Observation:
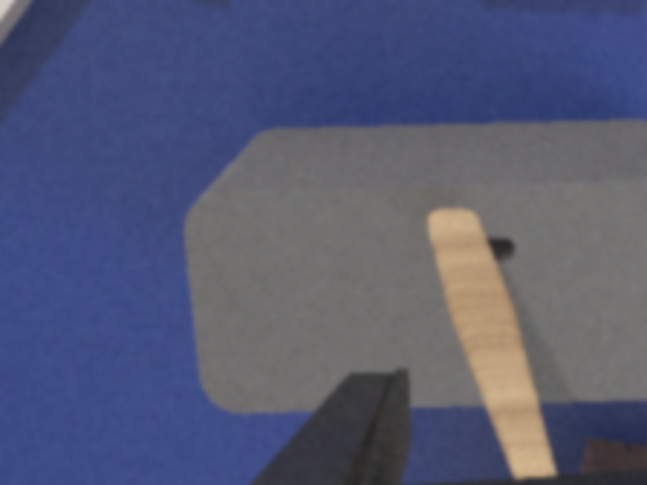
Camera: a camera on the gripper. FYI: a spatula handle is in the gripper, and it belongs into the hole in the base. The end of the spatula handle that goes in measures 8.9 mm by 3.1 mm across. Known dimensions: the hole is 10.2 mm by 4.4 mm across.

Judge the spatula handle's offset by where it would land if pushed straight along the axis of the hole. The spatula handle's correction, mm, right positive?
6.5 mm
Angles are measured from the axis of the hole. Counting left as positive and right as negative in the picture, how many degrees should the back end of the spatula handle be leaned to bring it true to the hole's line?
5°
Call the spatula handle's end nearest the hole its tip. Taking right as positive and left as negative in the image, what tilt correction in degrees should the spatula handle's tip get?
5°
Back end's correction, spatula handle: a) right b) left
b
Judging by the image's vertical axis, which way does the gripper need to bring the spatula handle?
Down
